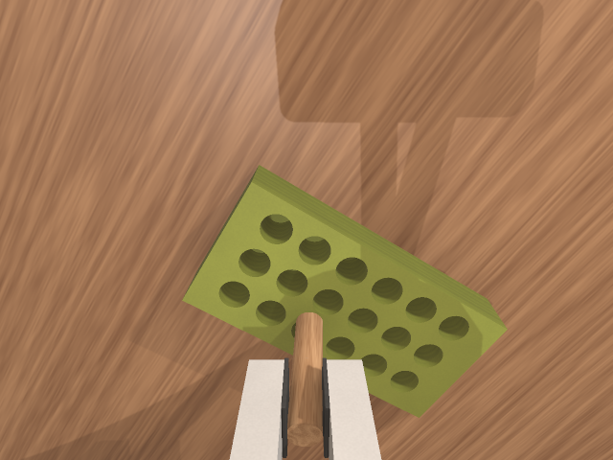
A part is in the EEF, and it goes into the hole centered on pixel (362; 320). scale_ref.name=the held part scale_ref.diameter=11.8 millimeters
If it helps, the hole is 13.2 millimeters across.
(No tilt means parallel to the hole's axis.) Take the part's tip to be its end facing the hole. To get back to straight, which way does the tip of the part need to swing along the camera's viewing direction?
Away from the camera
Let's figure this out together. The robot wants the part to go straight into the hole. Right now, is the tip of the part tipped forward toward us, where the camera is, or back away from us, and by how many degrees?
Forward toward us, 4 degrees.
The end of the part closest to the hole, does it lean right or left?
It leans right.
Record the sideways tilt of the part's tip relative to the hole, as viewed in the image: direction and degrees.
Right, 2°
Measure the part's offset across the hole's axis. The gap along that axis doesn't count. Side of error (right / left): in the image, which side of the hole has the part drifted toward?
Left
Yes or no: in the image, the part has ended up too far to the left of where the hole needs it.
Yes
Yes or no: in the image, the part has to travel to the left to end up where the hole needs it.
No
